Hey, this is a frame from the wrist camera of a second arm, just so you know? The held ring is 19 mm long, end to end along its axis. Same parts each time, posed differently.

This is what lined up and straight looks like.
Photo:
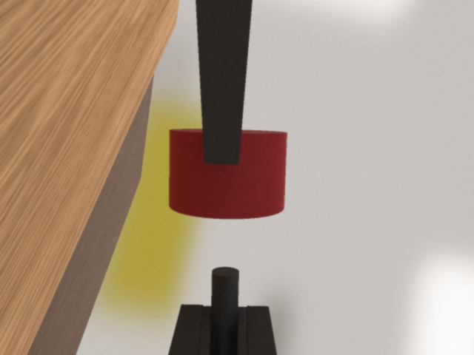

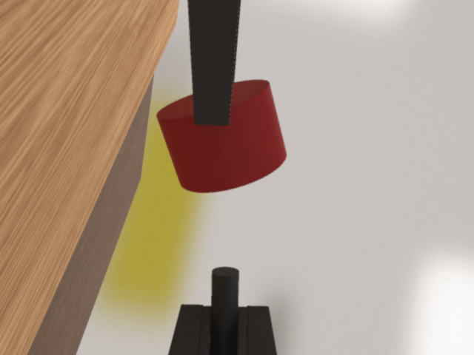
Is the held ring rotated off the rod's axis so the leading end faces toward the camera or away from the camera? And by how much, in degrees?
Away, 14.3°
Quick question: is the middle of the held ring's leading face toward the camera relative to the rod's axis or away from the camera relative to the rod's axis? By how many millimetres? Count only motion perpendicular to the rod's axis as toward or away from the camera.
Away, 5.5 mm
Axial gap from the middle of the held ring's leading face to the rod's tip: 25.8 mm

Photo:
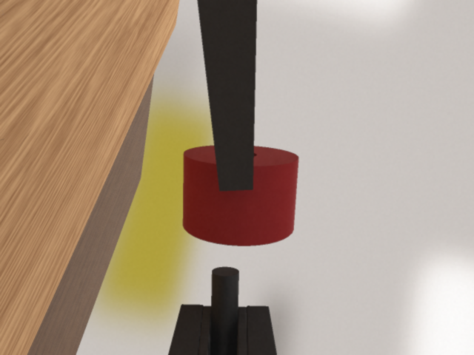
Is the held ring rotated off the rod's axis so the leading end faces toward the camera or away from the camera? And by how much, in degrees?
Away, 5.5°
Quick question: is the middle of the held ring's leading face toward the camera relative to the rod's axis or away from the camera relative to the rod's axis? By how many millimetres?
Away, 3.3 mm
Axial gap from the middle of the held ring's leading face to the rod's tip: 11.0 mm
